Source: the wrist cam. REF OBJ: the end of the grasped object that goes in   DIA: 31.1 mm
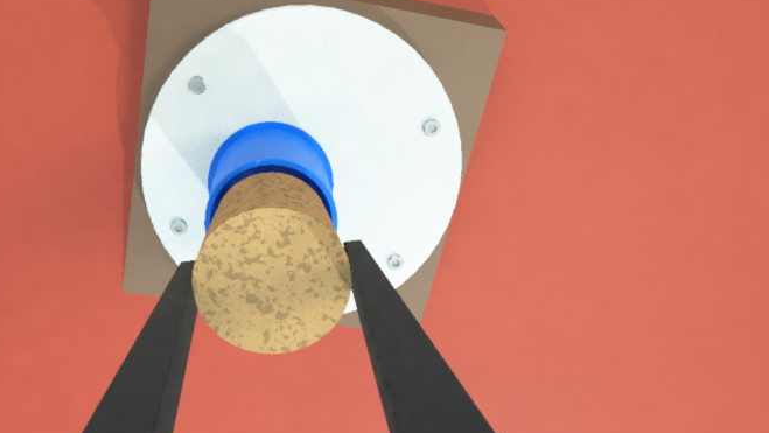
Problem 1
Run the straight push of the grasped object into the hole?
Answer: Yes. It's lined up and straight, so push it straight in.
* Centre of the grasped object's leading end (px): (271, 227)
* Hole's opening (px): (271, 224)
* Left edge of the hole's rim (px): (209, 225)
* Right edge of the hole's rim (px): (332, 224)
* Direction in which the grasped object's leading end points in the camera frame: [-0.02, -0.40, 0.91]
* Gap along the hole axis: 2.1 mm
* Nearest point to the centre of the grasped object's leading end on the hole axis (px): (271, 227)
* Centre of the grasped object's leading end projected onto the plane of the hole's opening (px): (271, 225)
